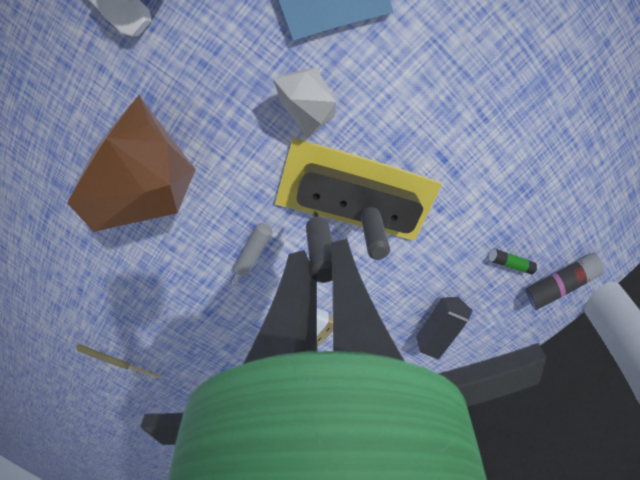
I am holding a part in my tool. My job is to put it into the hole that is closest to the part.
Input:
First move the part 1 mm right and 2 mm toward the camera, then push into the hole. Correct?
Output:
No. That move goes the wrong way. Swing the part's tail end 5° left, pivoting on its tip. Move the part 1 mm right and 2 mm away from the camera. Then guide it straight in.
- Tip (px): (314, 211)
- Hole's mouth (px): (316, 196)
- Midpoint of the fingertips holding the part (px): (323, 260)
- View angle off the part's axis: 30°
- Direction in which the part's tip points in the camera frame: [-0.09, -0.56, 0.82]
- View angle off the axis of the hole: 26°
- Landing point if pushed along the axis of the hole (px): (315, 194)
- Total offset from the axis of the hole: 2 mm
